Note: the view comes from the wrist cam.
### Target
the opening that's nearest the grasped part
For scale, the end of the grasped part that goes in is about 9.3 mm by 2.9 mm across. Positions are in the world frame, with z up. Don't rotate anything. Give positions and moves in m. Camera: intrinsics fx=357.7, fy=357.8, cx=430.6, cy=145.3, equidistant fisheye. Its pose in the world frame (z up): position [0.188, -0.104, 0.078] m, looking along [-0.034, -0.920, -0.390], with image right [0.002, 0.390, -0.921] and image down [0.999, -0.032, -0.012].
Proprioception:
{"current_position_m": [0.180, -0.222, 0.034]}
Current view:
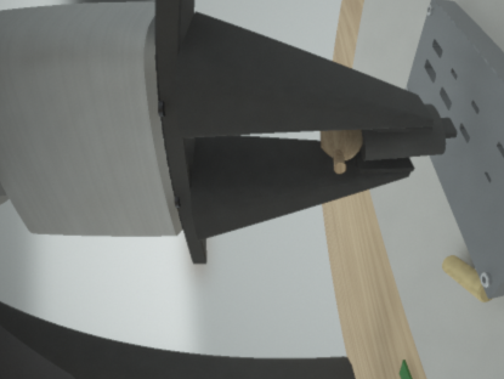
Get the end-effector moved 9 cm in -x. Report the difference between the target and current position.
[-0.090, 0.000, 0.000]
